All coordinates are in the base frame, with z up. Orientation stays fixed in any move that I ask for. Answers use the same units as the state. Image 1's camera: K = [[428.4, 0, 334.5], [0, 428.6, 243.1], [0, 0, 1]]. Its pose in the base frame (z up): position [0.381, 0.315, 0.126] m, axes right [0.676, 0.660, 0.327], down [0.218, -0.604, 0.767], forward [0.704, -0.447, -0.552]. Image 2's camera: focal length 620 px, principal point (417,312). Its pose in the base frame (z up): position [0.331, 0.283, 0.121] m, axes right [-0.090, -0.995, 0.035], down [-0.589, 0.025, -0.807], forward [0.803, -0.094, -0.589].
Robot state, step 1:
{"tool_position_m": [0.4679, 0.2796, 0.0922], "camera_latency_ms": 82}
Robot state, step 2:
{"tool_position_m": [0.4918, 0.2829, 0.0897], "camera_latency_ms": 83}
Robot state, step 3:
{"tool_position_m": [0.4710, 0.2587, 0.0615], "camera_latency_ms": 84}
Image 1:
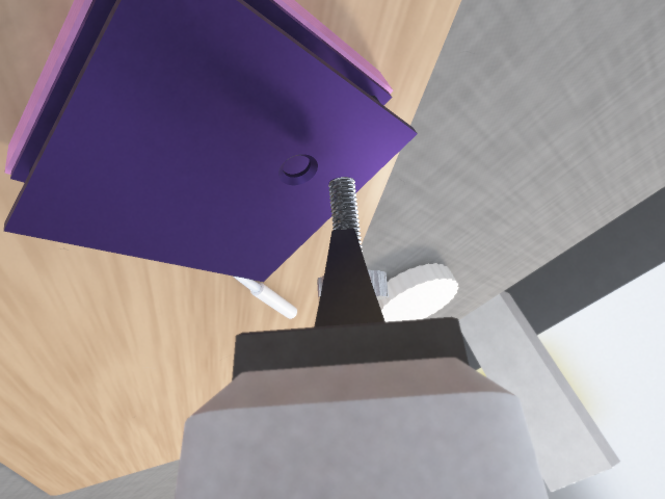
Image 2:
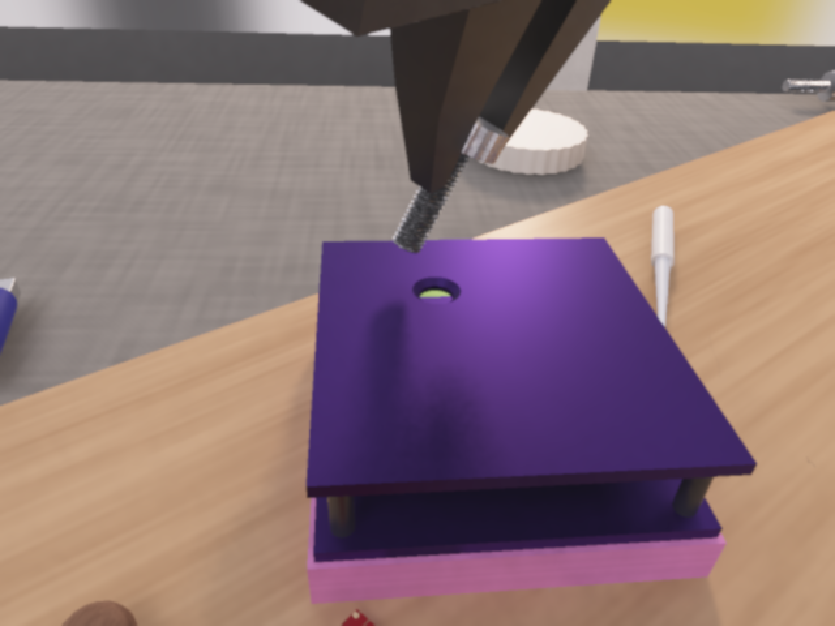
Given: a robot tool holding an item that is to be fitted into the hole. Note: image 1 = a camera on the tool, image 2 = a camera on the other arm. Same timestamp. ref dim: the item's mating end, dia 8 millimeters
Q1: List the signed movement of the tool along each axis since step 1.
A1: [0.0031, -0.0209, -0.0307]
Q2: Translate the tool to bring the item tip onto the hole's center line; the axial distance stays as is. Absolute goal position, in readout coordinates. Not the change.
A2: [0.4633, 0.2514, 0.0615]
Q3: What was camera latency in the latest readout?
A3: 84 ms
